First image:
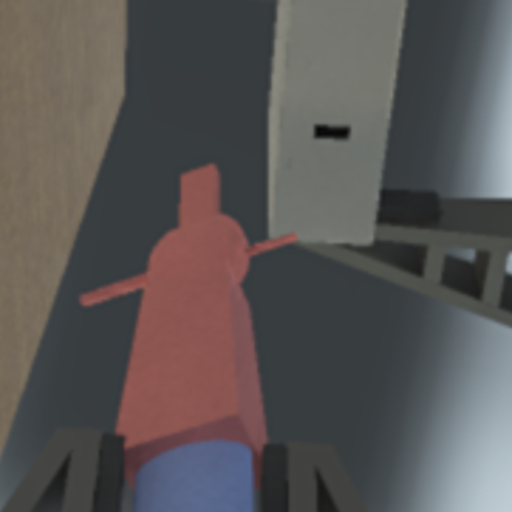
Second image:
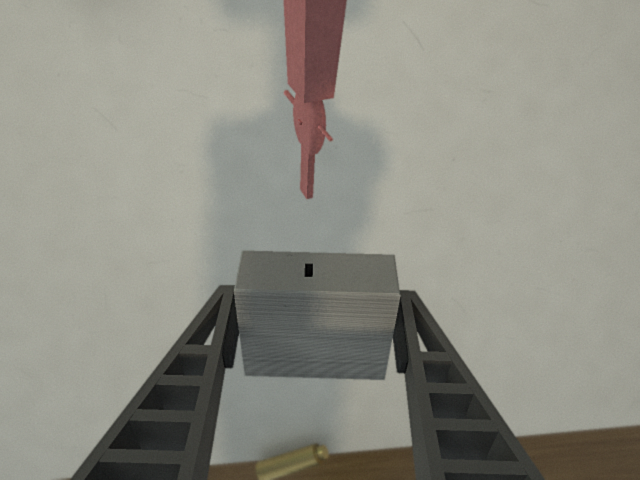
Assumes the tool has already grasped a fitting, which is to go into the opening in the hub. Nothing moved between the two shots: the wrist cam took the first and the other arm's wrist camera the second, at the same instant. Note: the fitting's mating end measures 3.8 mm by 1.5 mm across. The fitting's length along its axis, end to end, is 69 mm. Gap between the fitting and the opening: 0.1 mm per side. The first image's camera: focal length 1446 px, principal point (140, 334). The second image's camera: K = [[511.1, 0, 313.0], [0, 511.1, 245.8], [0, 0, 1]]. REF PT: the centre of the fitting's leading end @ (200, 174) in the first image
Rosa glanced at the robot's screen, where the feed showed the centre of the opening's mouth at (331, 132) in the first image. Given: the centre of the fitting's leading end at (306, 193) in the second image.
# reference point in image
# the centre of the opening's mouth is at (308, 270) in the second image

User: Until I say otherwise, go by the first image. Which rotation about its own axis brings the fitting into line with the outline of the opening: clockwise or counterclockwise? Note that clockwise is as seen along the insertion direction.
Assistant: clockwise

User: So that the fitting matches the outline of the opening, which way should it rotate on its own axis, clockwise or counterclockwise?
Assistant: clockwise

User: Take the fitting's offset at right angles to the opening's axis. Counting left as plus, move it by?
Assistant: -14.2 mm

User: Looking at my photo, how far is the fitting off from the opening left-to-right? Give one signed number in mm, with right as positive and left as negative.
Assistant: -14.2 mm

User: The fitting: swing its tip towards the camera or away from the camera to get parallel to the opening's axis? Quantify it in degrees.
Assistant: 1.4° towards

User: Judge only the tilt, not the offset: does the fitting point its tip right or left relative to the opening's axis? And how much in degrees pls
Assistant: 1.3° left

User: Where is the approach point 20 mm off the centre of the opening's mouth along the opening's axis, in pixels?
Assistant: (339, 228)

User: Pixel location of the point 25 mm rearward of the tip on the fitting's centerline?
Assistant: (197, 304)

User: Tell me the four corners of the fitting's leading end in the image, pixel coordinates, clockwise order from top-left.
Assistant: (181, 174), (214, 162), (219, 174), (186, 185)

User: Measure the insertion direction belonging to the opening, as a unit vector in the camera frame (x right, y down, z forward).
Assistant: [0.07, -0.59, 0.80]

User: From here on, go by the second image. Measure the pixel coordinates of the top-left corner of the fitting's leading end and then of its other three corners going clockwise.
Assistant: (300, 189), (306, 188), (313, 198), (306, 199)

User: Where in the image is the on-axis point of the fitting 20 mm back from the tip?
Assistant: (309, 108)

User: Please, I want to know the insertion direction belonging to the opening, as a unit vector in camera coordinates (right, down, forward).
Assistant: [-0.01, 0.75, 0.66]

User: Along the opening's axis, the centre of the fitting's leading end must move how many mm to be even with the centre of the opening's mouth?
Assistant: 9.0 mm

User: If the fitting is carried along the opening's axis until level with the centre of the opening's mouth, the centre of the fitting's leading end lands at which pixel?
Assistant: (306, 226)

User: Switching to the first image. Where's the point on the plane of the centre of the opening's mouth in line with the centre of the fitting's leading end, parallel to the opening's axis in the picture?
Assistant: (203, 133)
